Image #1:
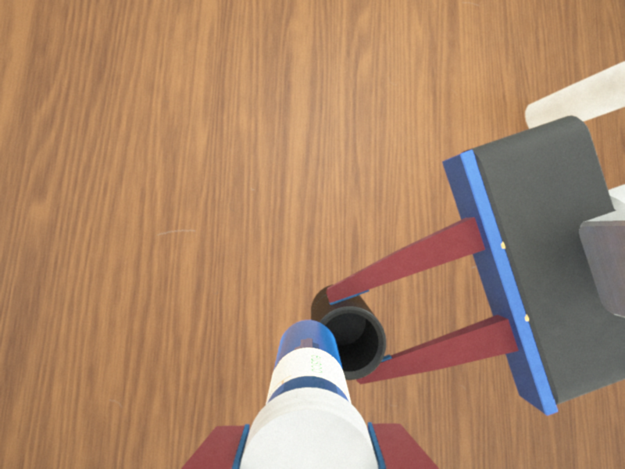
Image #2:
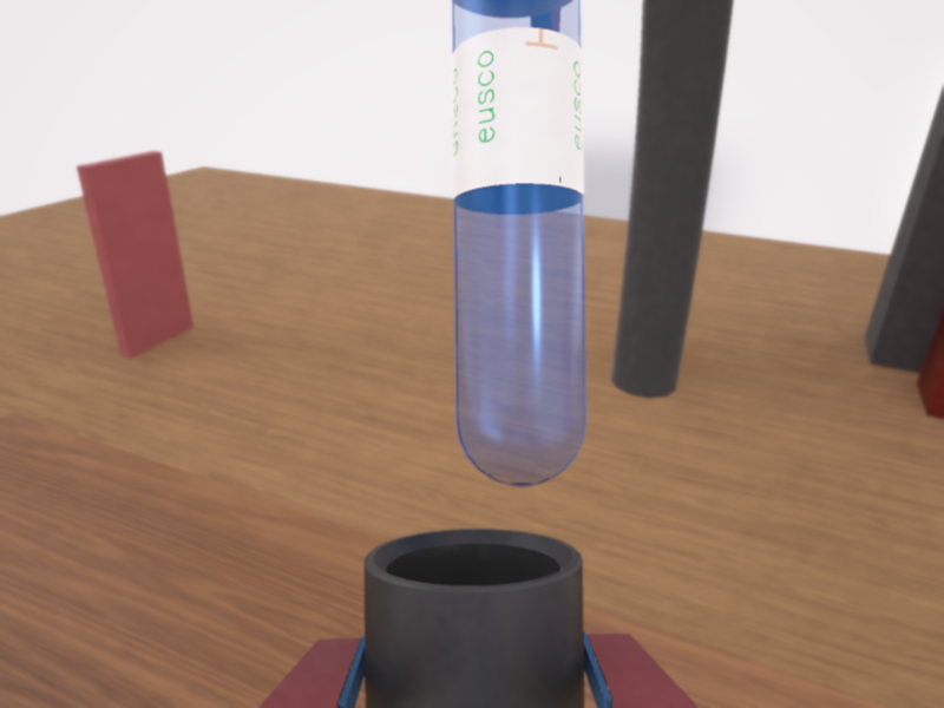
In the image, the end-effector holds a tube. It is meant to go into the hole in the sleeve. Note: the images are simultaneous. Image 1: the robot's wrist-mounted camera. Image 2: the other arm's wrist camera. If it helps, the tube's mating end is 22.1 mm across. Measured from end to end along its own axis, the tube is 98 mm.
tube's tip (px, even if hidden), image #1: (307, 341)
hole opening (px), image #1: (349, 343)
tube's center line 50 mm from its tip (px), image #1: (308, 386)
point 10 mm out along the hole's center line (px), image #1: (351, 350)
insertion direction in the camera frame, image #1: [-0.01, -0.03, 1.00]
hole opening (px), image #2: (473, 553)
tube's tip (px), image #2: (521, 484)
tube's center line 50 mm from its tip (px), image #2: (517, 191)
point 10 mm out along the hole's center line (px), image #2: (472, 485)
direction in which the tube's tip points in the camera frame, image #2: [0.01, 1.00, -0.02]
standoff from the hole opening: 7 mm
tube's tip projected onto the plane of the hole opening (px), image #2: (521, 527)
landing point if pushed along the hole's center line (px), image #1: (307, 337)

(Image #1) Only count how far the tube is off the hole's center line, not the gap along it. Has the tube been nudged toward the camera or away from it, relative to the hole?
Toward it

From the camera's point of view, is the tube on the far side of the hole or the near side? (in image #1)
The near side

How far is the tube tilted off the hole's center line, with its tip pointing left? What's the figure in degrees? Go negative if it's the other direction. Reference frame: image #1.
0.0

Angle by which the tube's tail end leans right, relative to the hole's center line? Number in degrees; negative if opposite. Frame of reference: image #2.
0.0
